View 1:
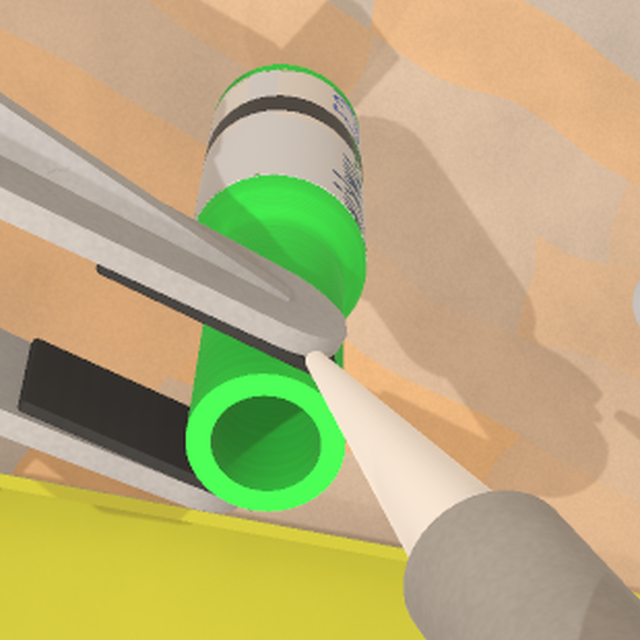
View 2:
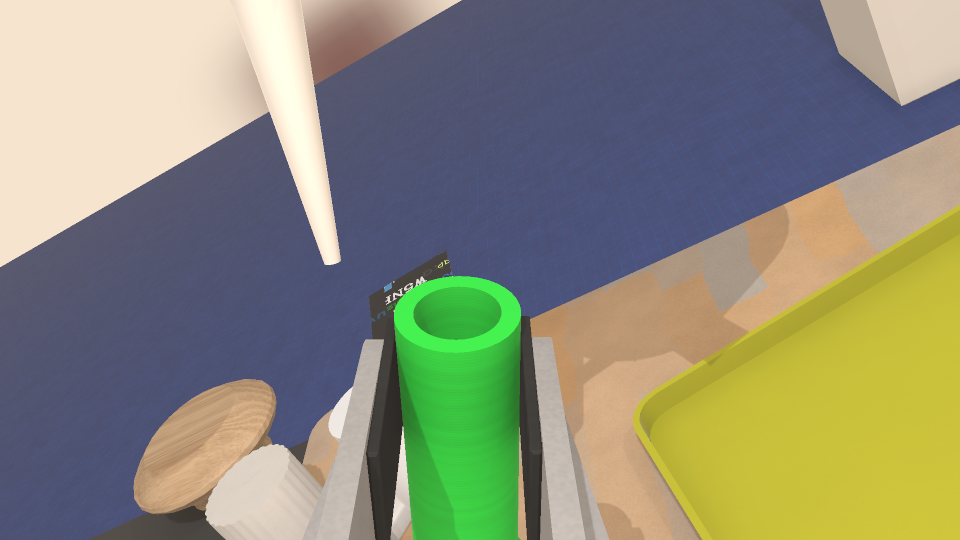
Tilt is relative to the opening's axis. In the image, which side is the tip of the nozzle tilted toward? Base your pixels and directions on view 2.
Right
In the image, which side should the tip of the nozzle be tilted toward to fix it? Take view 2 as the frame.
Left
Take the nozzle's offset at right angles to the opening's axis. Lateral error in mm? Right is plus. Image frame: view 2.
-16.8 mm
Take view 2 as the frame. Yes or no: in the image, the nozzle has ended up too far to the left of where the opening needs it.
Yes
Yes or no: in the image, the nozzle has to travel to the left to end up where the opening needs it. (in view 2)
No
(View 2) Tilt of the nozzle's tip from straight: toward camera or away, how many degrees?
Toward, 15°
